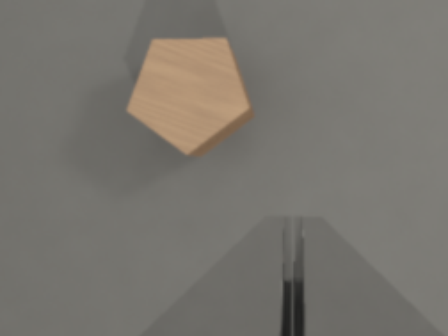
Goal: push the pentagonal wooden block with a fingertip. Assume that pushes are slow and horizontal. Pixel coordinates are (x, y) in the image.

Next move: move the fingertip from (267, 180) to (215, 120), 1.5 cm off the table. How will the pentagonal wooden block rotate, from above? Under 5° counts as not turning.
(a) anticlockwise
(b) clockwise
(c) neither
c
